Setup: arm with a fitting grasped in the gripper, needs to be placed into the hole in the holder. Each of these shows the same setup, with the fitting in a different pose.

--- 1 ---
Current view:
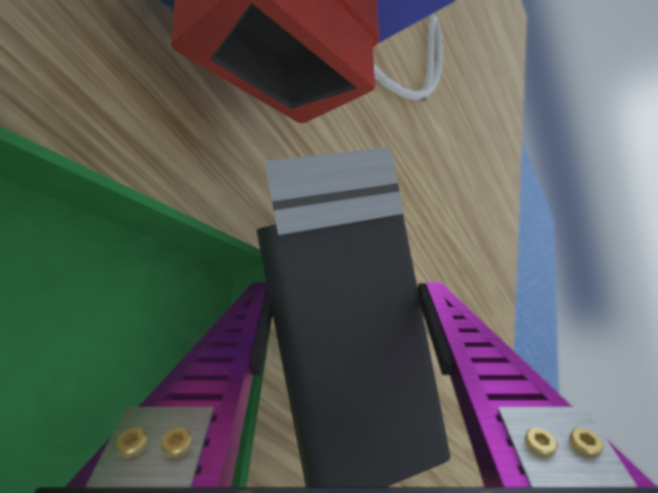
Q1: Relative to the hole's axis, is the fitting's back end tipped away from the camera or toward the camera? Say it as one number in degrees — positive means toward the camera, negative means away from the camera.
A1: -13
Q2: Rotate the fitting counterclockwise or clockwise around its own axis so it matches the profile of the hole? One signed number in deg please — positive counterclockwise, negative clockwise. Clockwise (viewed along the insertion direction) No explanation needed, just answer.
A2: -33
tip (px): (320, 162)
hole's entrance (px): (281, 70)

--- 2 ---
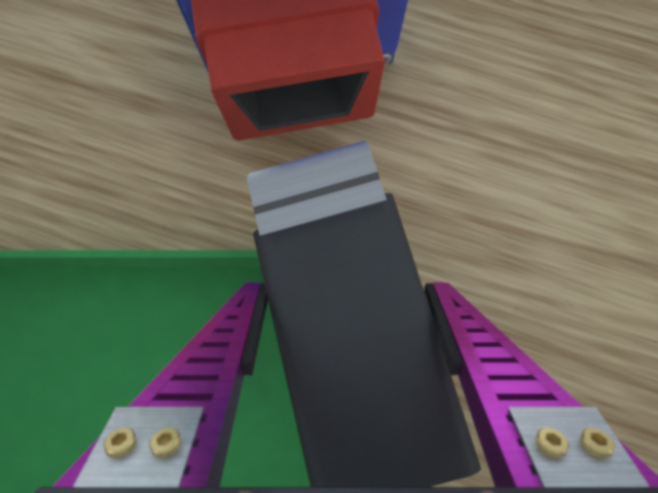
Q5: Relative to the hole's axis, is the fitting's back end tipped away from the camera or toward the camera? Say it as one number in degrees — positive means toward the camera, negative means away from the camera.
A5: 1
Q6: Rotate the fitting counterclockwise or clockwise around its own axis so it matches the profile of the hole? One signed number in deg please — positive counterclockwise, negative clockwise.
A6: -5
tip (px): (310, 169)
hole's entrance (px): (302, 104)

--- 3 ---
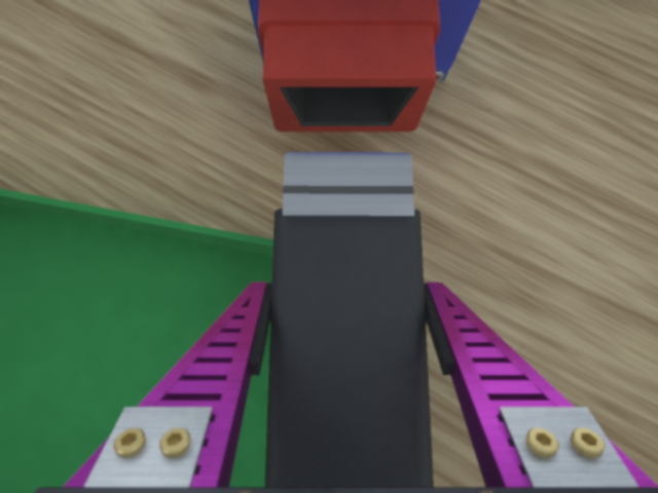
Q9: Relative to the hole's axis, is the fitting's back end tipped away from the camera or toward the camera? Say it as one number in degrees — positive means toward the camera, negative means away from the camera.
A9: 0
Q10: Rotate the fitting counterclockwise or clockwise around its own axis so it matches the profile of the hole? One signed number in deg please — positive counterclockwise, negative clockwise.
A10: 0
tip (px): (346, 165)
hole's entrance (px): (347, 108)

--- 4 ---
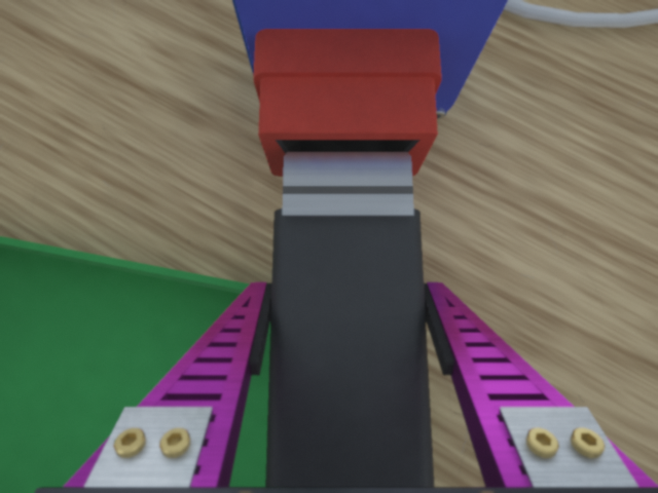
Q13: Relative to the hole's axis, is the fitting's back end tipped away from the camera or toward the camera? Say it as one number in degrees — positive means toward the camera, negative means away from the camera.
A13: 0
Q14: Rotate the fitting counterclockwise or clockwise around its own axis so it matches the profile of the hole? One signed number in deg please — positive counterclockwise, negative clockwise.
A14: 0
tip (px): (346, 165)
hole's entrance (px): (346, 157)

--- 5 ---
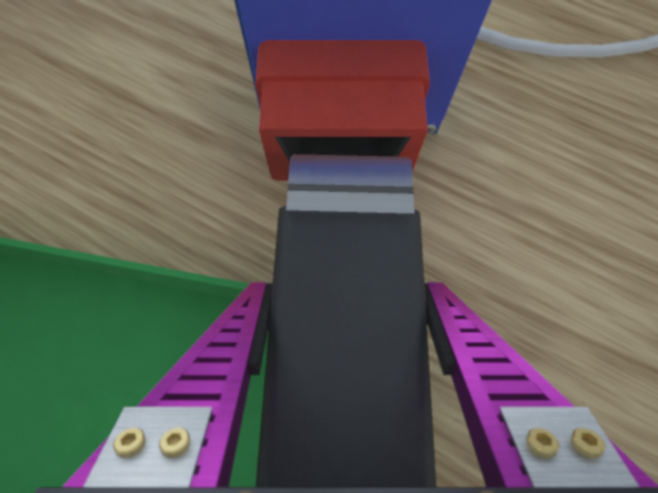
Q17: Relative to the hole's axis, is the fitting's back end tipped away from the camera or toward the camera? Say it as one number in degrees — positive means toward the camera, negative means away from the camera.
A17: 2
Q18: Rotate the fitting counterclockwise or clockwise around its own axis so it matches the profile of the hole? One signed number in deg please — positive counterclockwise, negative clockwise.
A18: 0
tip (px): (349, 171)
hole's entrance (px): (341, 157)

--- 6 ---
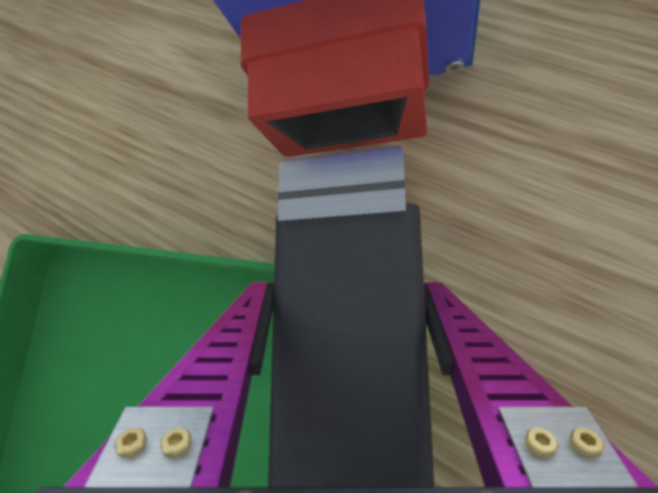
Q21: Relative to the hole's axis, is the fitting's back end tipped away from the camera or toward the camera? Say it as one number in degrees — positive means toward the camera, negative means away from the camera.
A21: 2
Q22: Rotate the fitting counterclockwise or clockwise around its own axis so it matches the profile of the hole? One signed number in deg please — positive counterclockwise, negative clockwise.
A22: 0
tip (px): (346, 165)
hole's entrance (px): (342, 127)

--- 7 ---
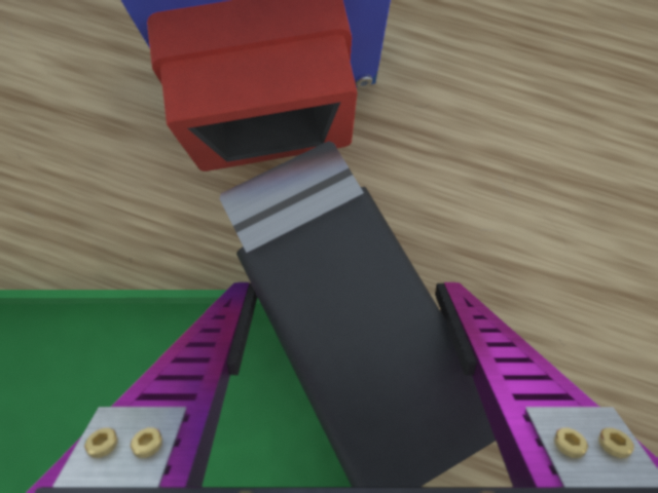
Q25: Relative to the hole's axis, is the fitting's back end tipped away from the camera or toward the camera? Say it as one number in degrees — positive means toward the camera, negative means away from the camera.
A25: 2
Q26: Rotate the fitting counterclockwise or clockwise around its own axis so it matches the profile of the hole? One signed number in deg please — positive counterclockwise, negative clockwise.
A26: 0
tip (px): (279, 179)
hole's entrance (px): (270, 136)

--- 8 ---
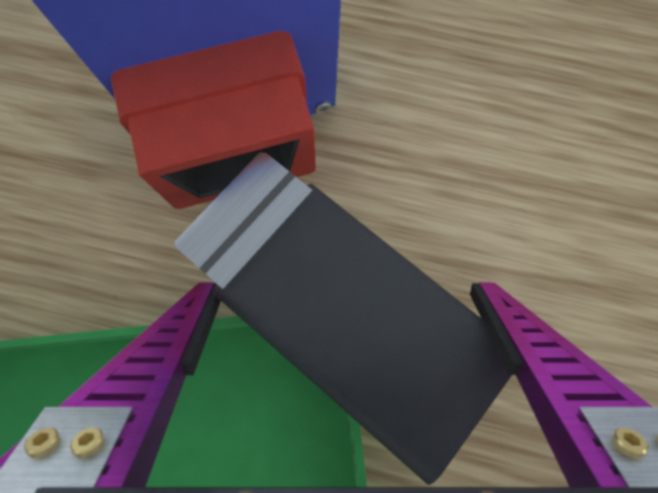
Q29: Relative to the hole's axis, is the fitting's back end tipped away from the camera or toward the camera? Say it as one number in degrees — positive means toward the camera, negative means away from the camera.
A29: 5
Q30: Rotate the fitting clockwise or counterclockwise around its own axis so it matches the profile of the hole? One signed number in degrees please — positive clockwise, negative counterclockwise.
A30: 1
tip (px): (225, 206)
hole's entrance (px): (238, 173)
